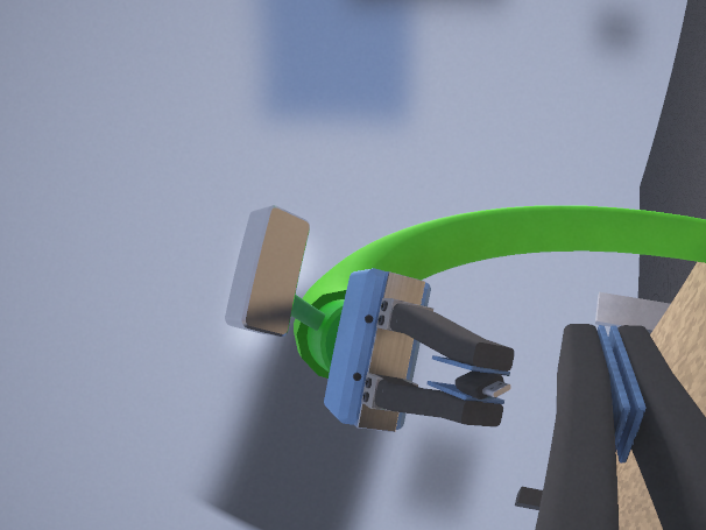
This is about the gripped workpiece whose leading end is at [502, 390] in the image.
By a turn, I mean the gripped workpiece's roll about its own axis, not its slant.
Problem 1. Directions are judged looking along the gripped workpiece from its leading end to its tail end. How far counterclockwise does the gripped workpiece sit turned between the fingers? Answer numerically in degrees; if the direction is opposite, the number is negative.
31
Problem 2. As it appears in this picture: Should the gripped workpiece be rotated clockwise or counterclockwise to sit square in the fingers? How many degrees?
clockwise, 31 degrees
